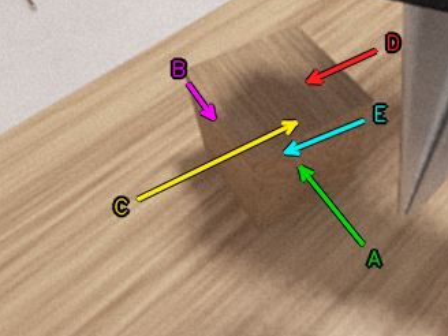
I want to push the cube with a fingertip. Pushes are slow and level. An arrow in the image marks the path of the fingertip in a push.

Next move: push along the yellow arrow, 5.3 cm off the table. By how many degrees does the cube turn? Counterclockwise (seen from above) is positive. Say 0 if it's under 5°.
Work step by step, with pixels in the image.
The push goes from [138, 199] to [295, 123].
In the image, it goes mostly right.
The center of mass is at [277, 131]. Projected to the push's height, it's at [276, 99].
The push's line passes below the center of mass.
Pushing right, below the center of mass, turns it counterclockwise.
Answer: 34
